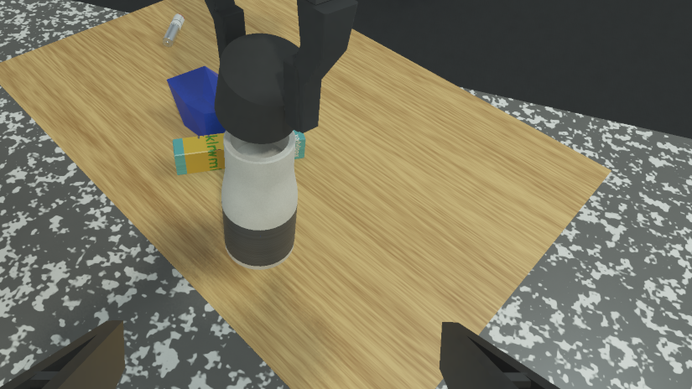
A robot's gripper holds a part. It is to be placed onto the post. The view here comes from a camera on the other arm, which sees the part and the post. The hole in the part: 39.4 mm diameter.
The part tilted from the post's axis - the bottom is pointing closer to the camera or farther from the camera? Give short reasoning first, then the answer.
Bottom at [257, 108]
30 mm back along its center line: [267, 69]
If it were straight, that would be at [257, 58]
The difference has a component of 8.7 px closer to the camera
At about 1.28 px/mm, that's 8.7 / 1.28 = 6.8 mm
Its rear end leans asin(6.8 / 30) = 13° that way, so its bottom points farther from the camera
So: farther

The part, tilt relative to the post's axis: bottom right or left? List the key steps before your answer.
Bottom at [257, 108]
30 mm back along its center line: [267, 69]
If it were straight, that would be at [257, 58]
The difference has a component of 10.1 px right
At about 2.18 px/mm, that's 10.1 / 2.18 = 4.6 mm
Its rear end leans asin(4.6 / 30) = 9° that way, so its bottom points left
So: left

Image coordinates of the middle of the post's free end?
[259, 137]

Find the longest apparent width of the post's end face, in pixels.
69

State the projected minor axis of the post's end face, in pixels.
47

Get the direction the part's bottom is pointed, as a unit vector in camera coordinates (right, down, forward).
[-0.21, 0.50, 0.84]

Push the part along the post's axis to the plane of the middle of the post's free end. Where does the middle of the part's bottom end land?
[257, 138]

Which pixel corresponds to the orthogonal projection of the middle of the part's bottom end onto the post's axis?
[259, 107]
